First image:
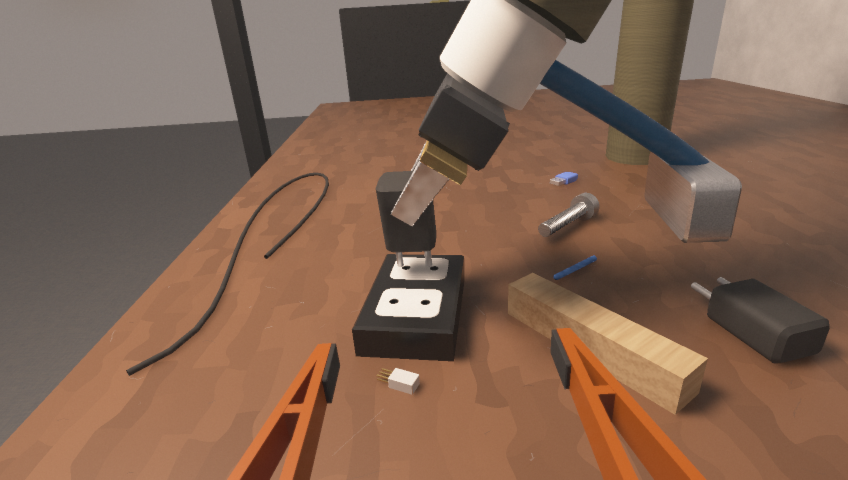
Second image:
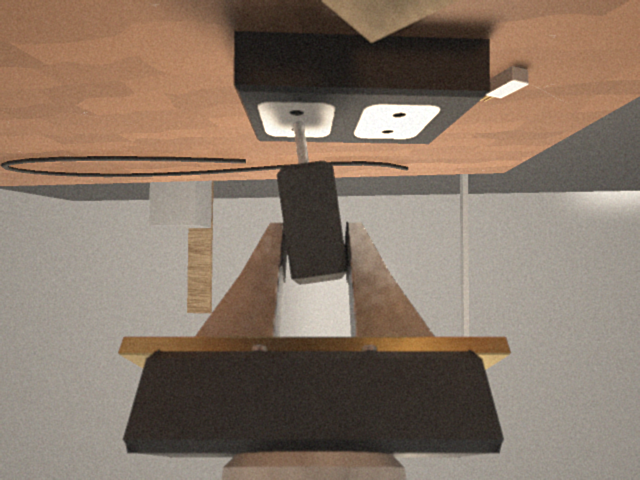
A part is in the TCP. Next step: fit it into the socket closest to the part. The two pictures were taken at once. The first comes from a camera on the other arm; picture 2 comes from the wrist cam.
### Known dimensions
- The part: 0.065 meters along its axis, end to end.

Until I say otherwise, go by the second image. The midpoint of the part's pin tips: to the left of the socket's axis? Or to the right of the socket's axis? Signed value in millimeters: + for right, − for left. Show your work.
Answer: Tip at (299, 130), socket at (297, 122)
Gap along the axis ≈ 2.5 mm
Pushed straight in, it lands at (299, 124)
Its miss has a component of 2.4 px right
Scale that way ≈ 2.34 px/mm
Offset = 2.4 / 2.34 = 1.0 mm
So: 1.0
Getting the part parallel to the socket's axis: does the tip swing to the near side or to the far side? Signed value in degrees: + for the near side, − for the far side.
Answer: -1
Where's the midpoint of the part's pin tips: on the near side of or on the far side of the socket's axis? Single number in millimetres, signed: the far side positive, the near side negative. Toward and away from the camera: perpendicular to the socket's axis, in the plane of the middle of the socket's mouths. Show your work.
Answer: The second image: tip at (299, 130), socket at (297, 122)
The first image: tip at (414, 265), socket at (420, 267)
Let g be the gap along the axis, d the offset away from the second image's camera, and s the offset to the right in the second image
s ≈ 1.0 mm
In the second image it looks 3.5 mm out along the axis: 0.93 g + 0.36 d = 3.5
In the first image it looks -3.4 mm across the axis (right is positive): -0.98 d - 0.21 s = -3.4
Solving: g = 2.5 mm, d = 3.3 mm
So: 3.3
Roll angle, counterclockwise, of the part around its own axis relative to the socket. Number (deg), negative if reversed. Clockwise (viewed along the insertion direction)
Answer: 3
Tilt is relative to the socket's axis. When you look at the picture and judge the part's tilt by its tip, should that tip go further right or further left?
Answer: The tip should go further right.
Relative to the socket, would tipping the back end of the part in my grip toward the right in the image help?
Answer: No
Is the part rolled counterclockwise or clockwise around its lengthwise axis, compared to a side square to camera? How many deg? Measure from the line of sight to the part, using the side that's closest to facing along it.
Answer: 1 degree counterclockwise
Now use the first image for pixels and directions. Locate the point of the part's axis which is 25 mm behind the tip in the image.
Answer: (410, 233)
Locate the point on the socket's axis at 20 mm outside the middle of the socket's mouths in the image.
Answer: (418, 241)
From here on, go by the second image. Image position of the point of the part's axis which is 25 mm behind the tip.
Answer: (307, 187)
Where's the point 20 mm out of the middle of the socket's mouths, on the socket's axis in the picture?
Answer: (296, 169)
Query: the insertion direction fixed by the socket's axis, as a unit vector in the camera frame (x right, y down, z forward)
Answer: [0.00, -1.00, 0.03]
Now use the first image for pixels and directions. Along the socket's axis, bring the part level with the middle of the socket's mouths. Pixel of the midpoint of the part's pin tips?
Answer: (415, 268)
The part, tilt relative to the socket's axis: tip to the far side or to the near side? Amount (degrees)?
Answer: 8 degrees to the far side
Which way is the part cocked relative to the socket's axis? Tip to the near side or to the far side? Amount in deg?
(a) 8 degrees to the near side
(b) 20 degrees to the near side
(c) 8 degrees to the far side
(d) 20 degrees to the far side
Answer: c
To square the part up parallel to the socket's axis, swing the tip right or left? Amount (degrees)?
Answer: 3 degrees left
